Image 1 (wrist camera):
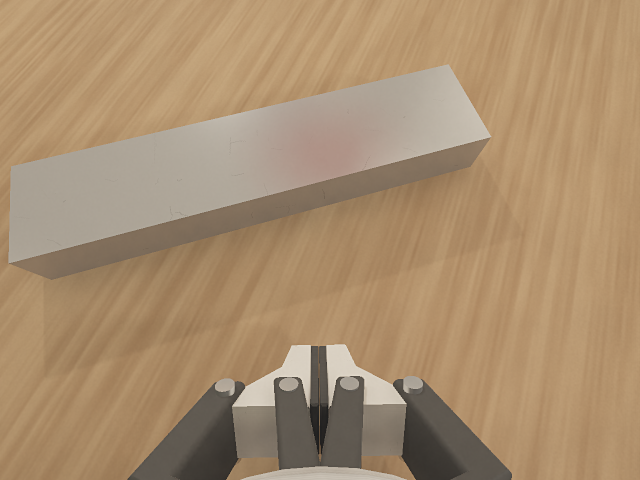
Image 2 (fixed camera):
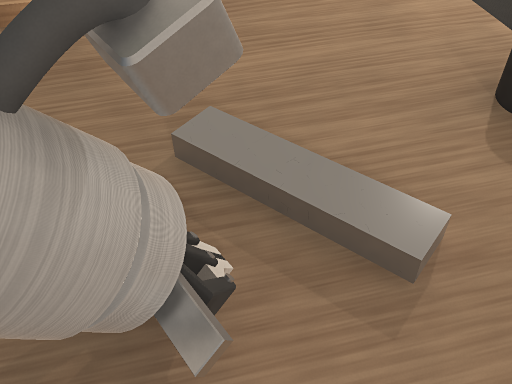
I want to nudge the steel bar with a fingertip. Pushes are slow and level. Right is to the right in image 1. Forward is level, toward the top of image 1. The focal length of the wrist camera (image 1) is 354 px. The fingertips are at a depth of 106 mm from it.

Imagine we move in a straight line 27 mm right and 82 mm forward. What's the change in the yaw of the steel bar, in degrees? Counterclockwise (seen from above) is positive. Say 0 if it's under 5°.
16
